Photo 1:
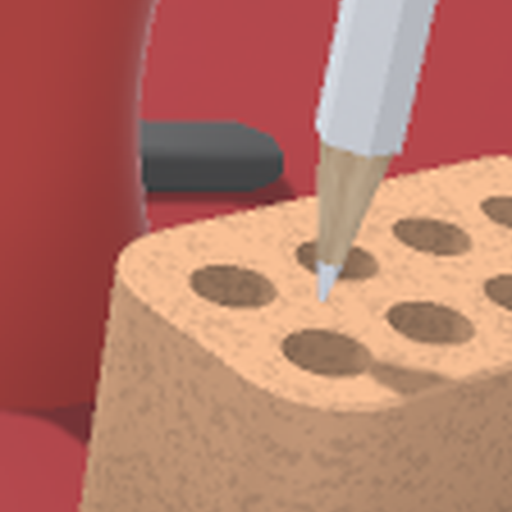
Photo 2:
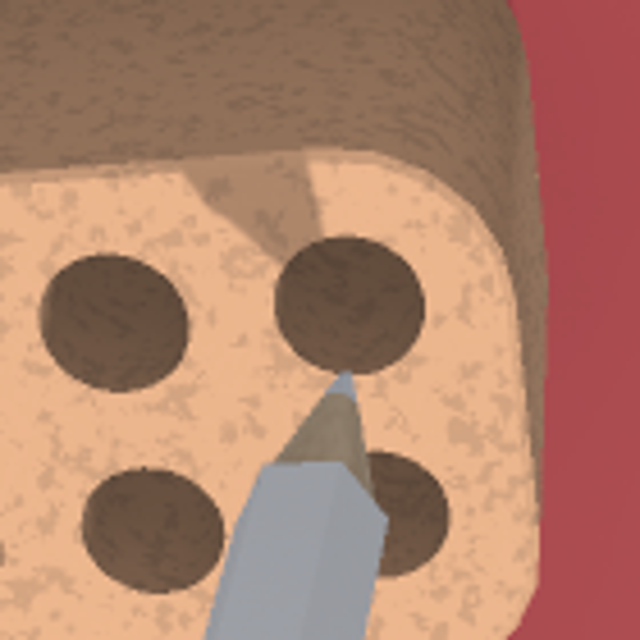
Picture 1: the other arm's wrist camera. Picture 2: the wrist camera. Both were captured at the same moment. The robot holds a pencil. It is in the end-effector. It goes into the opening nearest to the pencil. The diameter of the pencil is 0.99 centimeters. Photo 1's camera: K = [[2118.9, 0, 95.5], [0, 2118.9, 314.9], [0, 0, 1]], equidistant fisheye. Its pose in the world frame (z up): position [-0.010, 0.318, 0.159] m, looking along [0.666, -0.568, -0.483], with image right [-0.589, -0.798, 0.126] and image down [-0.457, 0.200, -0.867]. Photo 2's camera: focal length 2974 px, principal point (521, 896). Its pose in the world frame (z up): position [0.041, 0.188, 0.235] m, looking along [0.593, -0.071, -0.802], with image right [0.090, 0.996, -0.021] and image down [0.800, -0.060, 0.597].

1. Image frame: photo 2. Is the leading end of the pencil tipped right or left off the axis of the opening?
Right
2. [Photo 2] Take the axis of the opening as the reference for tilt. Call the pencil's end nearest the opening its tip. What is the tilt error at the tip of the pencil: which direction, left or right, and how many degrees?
Right, 2°
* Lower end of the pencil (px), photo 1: (321, 299)
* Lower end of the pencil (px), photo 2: (345, 377)
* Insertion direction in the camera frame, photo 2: [0.02, -0.60, 0.80]
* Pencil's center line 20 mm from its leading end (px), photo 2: (310, 525)
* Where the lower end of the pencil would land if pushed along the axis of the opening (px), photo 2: (351, 342)
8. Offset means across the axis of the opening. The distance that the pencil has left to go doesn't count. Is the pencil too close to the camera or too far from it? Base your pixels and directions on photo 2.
Too far
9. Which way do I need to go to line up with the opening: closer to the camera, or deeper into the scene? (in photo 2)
Closer to the camera.
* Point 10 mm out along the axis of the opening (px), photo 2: (339, 372)
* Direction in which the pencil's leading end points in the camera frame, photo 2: [0.07, -0.61, 0.79]
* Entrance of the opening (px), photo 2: (349, 306)
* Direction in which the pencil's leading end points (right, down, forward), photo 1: [-0.16, 0.88, 0.45]
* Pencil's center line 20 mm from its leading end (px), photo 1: (358, 135)
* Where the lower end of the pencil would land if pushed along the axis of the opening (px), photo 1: (312, 341)
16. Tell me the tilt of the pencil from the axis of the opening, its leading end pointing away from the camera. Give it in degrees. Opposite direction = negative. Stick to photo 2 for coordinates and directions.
-1
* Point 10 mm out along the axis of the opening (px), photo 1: (343, 274)
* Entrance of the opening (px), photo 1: (327, 353)
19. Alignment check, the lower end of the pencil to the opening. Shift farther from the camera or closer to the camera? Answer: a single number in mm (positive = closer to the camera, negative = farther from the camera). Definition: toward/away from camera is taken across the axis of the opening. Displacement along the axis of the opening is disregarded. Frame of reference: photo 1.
2.0
